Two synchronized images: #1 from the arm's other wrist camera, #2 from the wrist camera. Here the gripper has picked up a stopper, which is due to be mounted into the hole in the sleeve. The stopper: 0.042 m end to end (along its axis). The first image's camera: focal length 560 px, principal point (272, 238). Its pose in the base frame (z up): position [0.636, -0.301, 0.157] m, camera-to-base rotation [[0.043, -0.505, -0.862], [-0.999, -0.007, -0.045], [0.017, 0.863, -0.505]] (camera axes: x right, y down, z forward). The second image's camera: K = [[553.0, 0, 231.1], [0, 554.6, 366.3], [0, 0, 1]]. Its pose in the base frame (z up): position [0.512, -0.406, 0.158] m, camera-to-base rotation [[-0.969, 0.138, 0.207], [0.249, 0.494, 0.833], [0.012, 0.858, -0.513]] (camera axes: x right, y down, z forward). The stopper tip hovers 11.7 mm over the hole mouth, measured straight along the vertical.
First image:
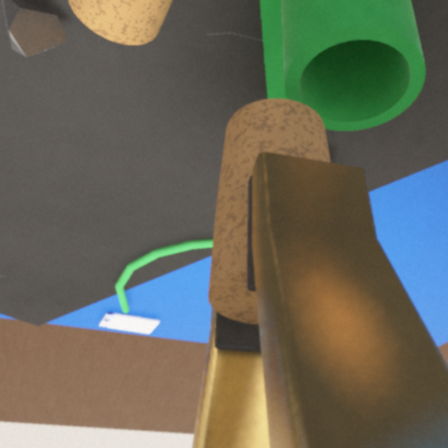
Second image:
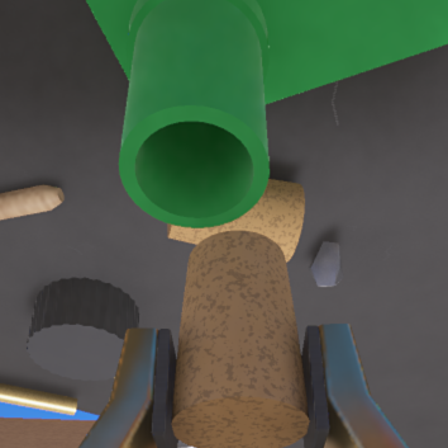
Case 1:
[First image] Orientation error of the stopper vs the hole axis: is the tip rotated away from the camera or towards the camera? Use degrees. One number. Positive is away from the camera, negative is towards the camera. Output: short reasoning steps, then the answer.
Tip at (275, 134)
10 mm back along its center line: (276, 168)
If it were straight, that would be at (276, 168)
The difference has a component of 0.1 px towards the camera
At about 2.73 px/mm, that's 0.1 / 2.73 = 0.0 mm
Its rear end leans asin(0.0 / 10) = 0° that way
Answer: 0
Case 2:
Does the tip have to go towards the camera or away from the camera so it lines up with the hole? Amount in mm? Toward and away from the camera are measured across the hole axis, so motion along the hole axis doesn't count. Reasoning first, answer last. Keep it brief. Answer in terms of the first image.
The first image: tip at (275, 134), hole at (354, 84)
The second image: tip at (236, 265), hole at (194, 174)
Let g be the gap along the axis, d the offset away from the first image's camera, and s the offset to the right in the first image
s ≈ -19.4 mm
In the first image it looks 8.2 mm out along the axis: 0.71 g + 0.7 d + 0.07 s = 8.2
In the second image it looks 20.0 mm out along the axis: 0.64 g - 0.36 d - 0.67 s = 20.0
Solving: g = 11.9 mm, d = 1.6 mm
Answer: 1.6 mm towards
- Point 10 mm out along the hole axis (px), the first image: (358, 115)
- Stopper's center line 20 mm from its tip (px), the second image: (238, 335)
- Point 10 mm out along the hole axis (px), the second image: (193, 205)
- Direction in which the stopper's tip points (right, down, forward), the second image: [-0.01, -0.86, 0.51]
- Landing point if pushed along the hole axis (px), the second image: (236, 229)
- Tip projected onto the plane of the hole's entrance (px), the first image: (274, 97)
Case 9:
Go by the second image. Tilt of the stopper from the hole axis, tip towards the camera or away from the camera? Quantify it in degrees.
0 degrees
